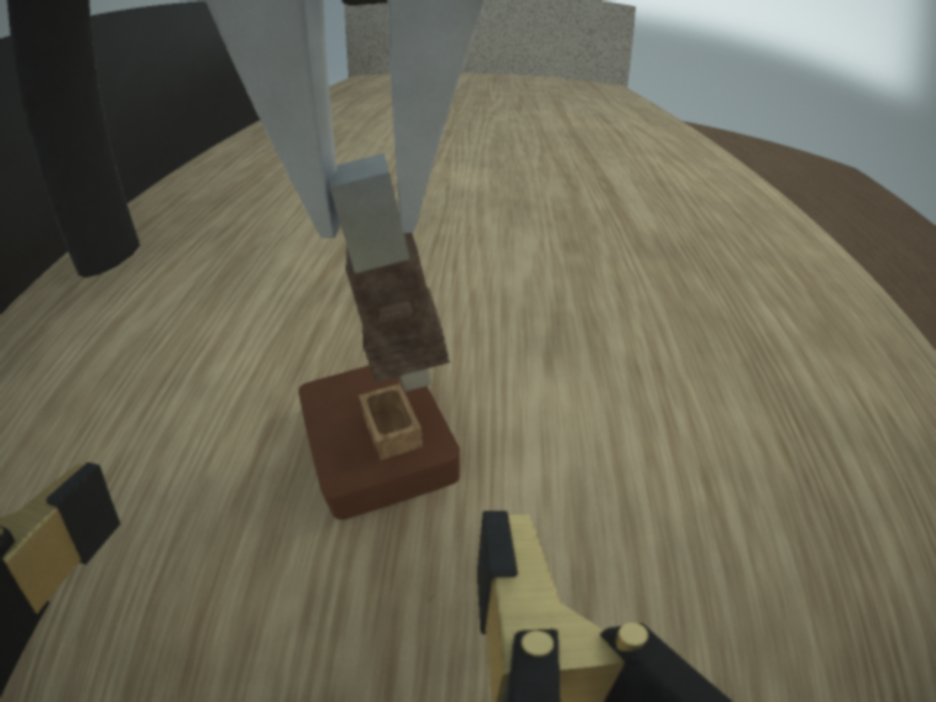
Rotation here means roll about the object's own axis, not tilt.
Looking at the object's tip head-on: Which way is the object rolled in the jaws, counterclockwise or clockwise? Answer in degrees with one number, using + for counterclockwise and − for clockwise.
-8
